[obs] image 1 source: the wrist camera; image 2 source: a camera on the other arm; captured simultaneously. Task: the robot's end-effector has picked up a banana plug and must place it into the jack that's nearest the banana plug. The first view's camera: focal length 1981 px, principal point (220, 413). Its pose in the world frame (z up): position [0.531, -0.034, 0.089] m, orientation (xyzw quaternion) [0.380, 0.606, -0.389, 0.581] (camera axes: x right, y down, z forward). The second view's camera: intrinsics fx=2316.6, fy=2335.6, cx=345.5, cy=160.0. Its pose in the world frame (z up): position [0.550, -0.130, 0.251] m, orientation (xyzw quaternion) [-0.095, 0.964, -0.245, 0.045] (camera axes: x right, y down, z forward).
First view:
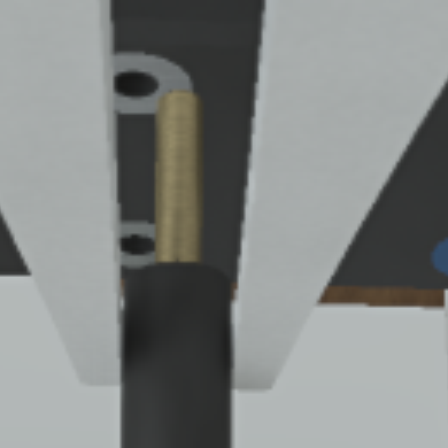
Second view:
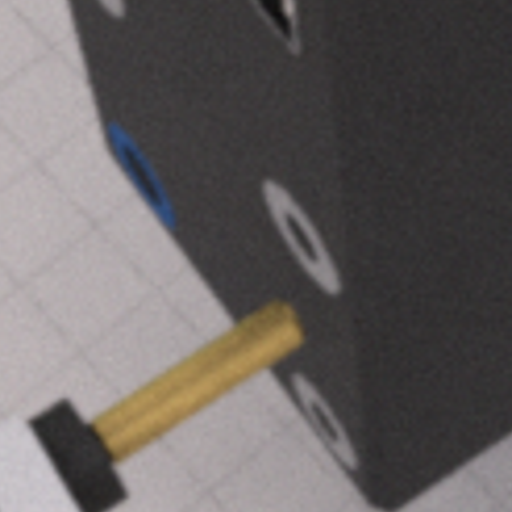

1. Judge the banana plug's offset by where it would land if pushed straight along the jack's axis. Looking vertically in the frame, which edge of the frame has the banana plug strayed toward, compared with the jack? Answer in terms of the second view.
The bottom edge

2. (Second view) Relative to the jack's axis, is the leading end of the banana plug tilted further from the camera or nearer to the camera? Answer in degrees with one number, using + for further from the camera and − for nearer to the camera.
-1

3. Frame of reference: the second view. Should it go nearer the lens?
Yes

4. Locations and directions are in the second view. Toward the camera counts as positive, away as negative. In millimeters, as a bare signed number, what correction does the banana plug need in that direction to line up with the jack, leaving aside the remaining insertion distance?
2.4
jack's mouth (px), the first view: (134, 84)
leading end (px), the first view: (180, 97)
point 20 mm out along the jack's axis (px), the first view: (125, 287)
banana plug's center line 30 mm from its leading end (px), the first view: (176, 419)
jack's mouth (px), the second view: (301, 237)
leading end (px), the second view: (294, 318)
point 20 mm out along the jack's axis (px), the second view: (80, 379)
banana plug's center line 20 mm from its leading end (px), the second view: (74, 462)
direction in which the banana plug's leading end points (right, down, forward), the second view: [0.82, -0.52, 0.23]
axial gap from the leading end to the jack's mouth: 3.4 mm
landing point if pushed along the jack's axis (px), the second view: (330, 294)
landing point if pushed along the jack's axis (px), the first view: (181, 64)

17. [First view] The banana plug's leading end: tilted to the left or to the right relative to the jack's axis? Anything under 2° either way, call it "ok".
ok
